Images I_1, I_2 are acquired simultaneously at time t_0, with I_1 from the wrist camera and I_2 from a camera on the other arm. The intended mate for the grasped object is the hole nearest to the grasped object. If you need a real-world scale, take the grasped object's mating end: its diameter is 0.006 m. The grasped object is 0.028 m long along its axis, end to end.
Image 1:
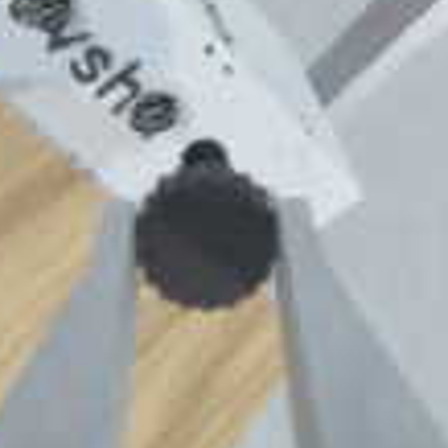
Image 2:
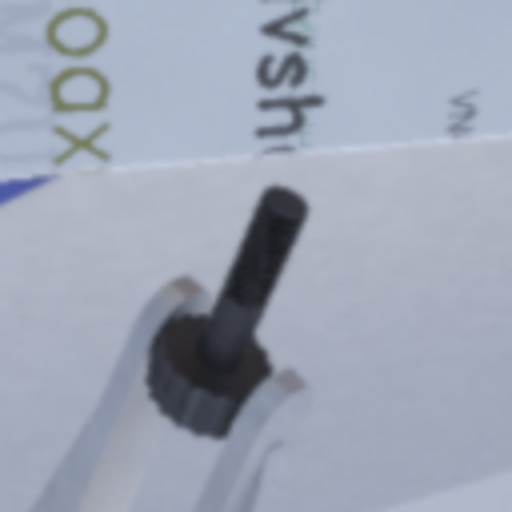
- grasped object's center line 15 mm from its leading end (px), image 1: (205, 202)
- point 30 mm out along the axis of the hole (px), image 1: (201, 268)
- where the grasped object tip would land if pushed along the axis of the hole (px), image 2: (289, 117)
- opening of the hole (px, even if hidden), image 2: (267, 100)
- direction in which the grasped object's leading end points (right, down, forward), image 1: [-0.01, -0.37, 0.93]
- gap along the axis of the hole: 11 mm
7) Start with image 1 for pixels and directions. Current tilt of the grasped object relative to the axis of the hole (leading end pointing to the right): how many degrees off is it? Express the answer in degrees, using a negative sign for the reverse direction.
5.7
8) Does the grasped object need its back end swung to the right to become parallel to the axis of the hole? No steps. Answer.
yes
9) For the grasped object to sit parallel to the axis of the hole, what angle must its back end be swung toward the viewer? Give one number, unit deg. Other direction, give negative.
-19.7
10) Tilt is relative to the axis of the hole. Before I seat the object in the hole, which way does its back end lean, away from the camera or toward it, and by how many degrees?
Toward the camera, by 19.7 degrees.
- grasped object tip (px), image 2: (286, 200)
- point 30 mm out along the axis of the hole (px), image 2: (261, 307)
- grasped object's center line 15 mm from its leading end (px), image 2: (240, 305)
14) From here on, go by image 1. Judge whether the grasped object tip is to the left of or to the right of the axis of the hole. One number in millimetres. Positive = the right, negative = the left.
4
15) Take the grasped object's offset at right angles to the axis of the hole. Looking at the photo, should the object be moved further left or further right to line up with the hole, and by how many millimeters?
Further left, 4 mm
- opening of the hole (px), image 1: (156, 118)
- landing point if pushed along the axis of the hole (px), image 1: (188, 110)
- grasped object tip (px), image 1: (205, 160)
